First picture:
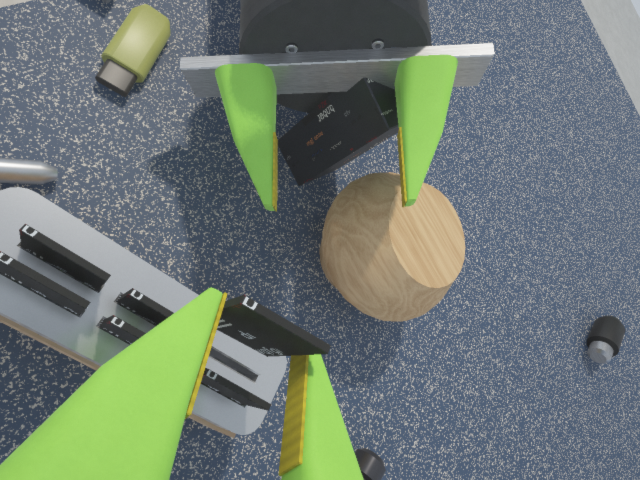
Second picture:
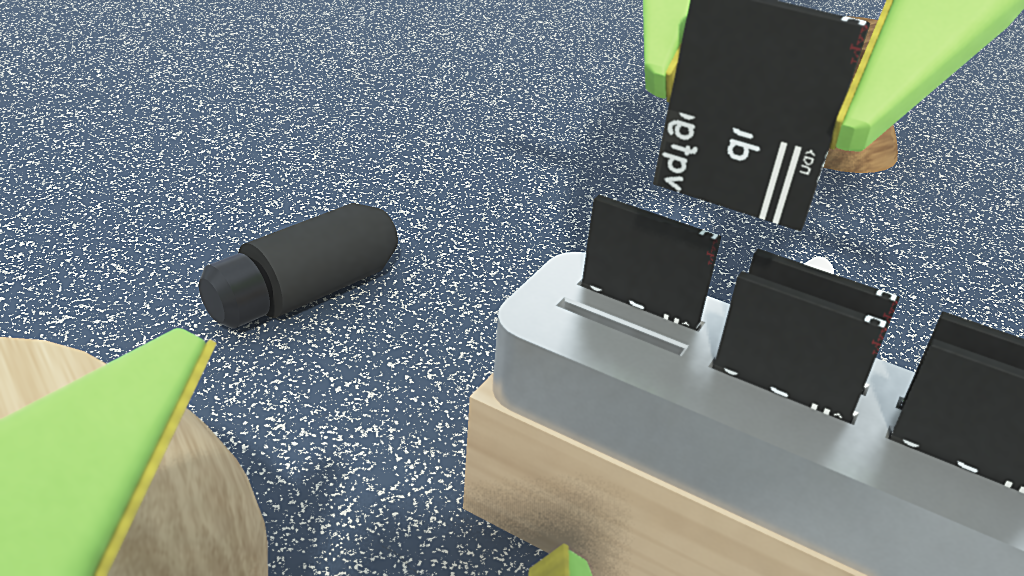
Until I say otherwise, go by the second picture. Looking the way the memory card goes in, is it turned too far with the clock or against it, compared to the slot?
Against it

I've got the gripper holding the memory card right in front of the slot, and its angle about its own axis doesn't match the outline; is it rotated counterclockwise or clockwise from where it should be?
It's rotated 3° counterclockwise from where it should be.

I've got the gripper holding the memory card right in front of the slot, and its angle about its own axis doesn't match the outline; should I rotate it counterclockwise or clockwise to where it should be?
Rotate it 3° clockwise.

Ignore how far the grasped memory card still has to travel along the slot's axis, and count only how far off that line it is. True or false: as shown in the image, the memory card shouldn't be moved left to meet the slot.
False

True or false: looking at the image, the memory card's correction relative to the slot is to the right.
False

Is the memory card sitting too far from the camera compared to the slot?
No

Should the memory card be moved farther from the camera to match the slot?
Yes
